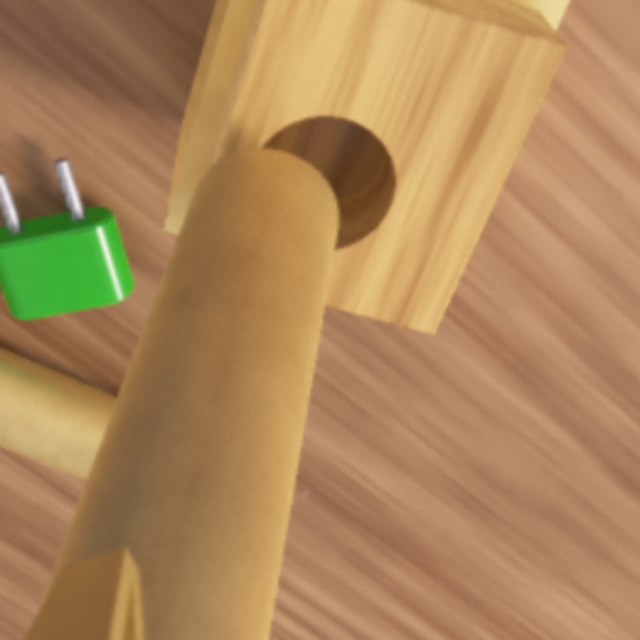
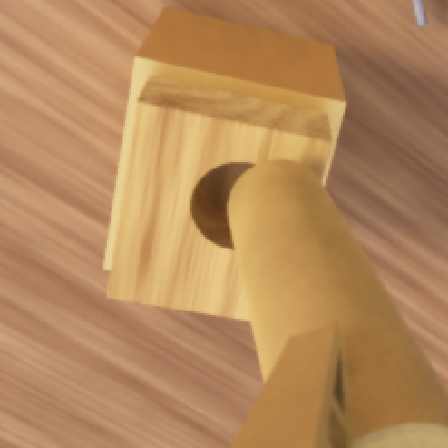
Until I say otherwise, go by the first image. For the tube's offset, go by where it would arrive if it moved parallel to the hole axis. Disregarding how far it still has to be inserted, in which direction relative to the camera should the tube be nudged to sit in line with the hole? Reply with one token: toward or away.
toward
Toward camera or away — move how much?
2 mm toward the camera.
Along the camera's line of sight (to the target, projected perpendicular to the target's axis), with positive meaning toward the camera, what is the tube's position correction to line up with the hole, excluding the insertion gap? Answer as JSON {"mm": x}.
{"mm": 2}
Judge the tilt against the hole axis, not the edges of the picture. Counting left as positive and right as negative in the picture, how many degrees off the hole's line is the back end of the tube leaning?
8.3°
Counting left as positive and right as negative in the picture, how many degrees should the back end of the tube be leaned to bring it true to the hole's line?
-8.3°
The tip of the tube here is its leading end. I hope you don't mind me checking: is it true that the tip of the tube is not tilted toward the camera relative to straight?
No
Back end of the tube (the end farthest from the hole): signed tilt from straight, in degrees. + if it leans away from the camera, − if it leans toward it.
5.6°
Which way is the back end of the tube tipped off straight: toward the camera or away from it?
The back end is tipped away from the camera.
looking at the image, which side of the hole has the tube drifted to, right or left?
left
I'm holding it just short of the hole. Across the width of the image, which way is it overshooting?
To the left.
